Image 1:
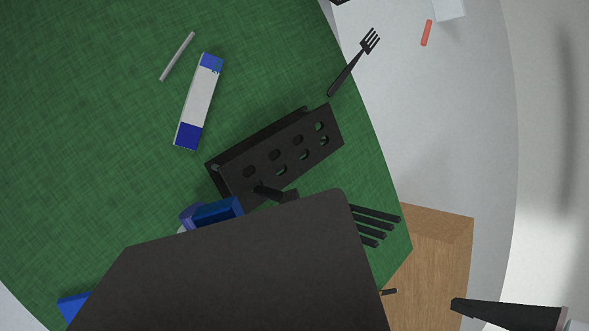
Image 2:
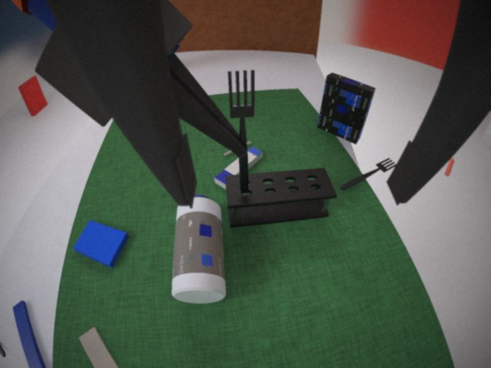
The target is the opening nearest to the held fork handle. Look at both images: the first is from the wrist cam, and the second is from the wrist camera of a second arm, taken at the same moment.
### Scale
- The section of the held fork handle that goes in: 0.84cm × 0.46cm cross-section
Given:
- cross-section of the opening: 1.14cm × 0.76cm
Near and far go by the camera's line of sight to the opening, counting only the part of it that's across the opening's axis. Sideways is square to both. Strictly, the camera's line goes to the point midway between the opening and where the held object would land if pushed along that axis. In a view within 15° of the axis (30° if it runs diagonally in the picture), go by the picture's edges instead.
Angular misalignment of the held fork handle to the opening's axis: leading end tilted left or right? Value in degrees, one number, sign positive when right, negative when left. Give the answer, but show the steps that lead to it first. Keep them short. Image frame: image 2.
Leading end at [244, 192]
50 mm back along its center line: [243, 153]
If it were straight, that would be at [243, 154]
The difference has a component of 0.1 px left
At about 1.16 px/mm, that's 0.1 / 1.16 = 0.1 mm
Its tail end leans asin(0.1 / 50) = 0° that way
Answer: 0
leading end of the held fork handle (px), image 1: [255, 188]
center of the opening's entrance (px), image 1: [257, 186]
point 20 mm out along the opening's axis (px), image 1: [269, 191]
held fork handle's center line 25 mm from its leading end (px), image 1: [271, 193]
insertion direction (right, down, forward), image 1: [-0.55, -0.10, 0.83]
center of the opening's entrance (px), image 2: [246, 193]
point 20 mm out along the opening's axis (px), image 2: [246, 179]
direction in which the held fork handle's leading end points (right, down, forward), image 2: [0.01, 0.69, 0.72]
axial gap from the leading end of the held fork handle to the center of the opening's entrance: 1.7 mm
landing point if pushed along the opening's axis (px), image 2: [244, 193]
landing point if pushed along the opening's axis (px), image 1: [254, 188]
